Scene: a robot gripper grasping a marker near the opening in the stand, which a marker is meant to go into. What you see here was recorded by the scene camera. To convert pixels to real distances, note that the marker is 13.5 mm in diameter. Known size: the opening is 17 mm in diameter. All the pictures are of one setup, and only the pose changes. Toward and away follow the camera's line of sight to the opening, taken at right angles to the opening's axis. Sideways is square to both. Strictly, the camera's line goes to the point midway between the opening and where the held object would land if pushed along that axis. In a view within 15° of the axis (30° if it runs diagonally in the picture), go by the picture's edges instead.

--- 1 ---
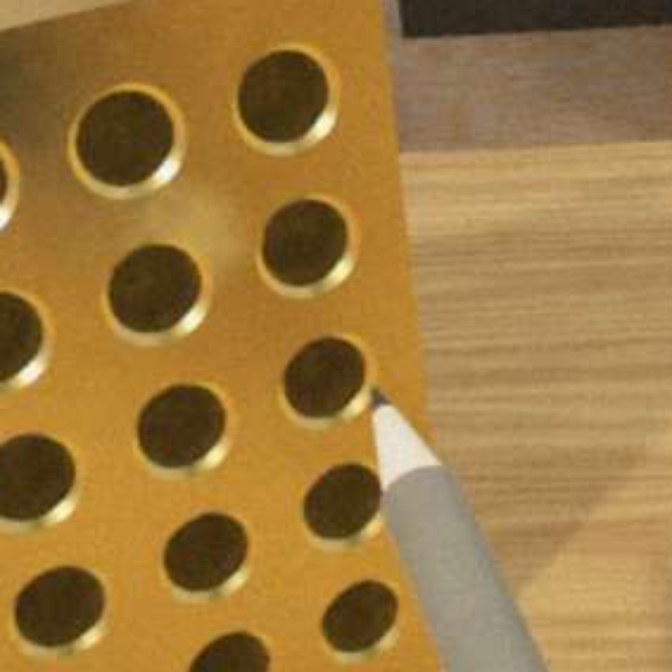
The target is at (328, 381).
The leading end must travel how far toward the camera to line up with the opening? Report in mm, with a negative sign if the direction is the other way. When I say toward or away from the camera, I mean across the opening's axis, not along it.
-14

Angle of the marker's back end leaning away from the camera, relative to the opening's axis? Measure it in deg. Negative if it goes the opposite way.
+3.8
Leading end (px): (373, 389)
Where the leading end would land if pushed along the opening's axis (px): (305, 320)
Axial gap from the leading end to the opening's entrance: 30 mm

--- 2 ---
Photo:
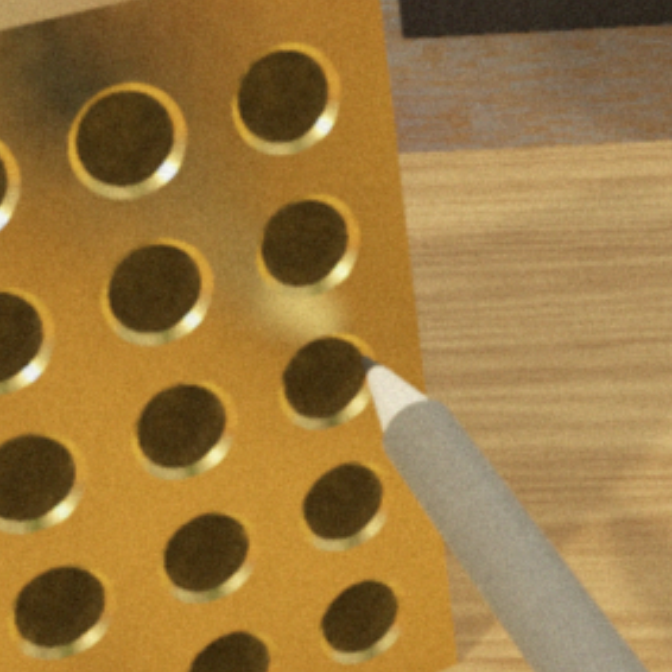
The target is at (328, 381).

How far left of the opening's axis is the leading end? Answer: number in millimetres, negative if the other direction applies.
-8
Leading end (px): (365, 358)
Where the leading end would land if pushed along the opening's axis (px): (359, 353)
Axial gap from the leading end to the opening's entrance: 2 mm

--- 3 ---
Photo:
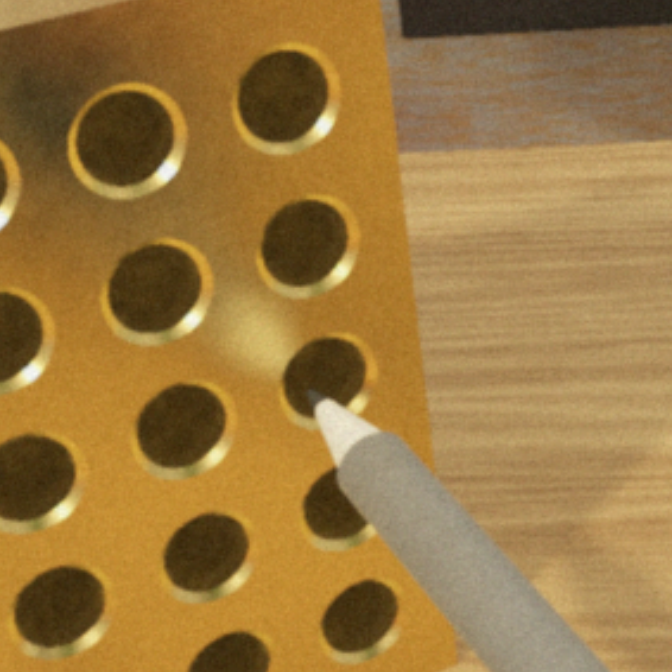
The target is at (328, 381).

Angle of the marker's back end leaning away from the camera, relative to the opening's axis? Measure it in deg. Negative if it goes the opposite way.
+1.8

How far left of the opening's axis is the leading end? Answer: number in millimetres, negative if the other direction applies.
+4
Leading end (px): (310, 392)
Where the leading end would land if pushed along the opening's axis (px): (307, 389)
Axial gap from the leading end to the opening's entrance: 1 mm
